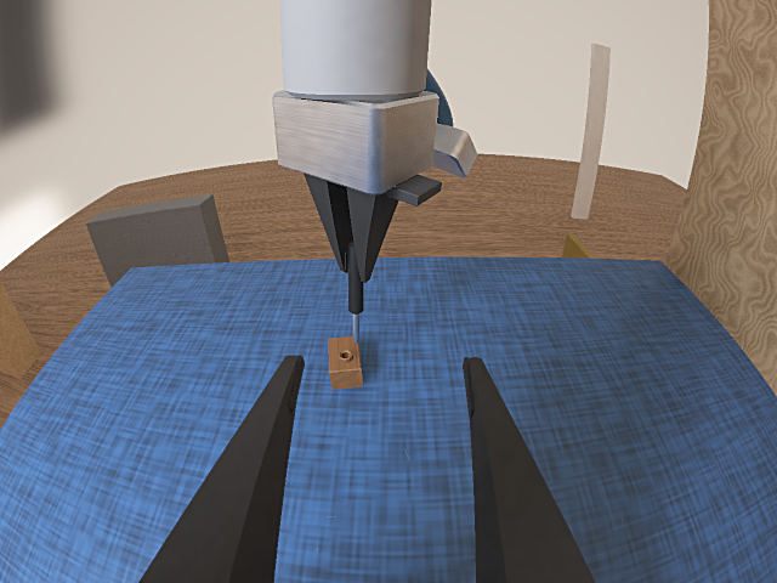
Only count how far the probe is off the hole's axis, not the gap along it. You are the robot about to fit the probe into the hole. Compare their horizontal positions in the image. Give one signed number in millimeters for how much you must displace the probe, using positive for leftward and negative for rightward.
+9 mm
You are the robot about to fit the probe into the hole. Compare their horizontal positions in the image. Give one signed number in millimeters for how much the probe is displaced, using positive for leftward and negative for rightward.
-9 mm
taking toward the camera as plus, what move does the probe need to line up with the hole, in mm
-11 mm
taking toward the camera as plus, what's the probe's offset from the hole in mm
+11 mm
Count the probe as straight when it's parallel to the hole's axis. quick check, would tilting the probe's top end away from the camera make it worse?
yes
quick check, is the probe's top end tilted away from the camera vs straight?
yes
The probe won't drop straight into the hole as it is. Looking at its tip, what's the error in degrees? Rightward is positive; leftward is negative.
-5°
